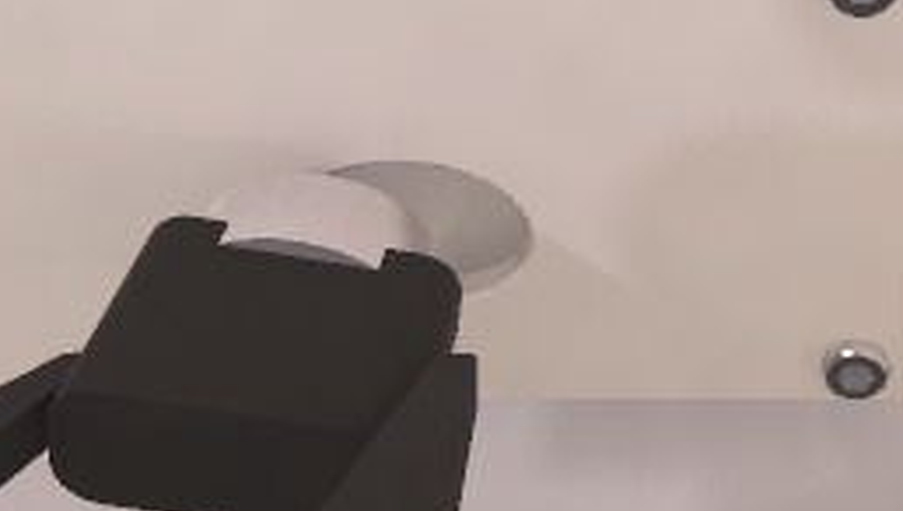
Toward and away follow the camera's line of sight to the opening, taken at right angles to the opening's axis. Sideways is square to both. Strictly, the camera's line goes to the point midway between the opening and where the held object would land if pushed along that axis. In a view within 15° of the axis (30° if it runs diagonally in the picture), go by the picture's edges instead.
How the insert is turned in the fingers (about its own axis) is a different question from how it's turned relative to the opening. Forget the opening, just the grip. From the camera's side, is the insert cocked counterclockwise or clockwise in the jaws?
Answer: clockwise

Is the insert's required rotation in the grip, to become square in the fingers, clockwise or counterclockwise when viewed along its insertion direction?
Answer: Counterclockwise

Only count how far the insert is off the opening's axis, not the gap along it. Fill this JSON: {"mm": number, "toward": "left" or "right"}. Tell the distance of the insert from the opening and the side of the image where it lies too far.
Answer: {"mm": 7.1, "toward": "left"}

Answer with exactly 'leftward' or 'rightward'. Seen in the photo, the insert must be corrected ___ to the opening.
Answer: rightward

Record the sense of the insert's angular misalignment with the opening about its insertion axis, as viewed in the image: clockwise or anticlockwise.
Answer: clockwise

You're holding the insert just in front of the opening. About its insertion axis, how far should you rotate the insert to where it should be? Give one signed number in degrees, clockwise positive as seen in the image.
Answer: -12.0°
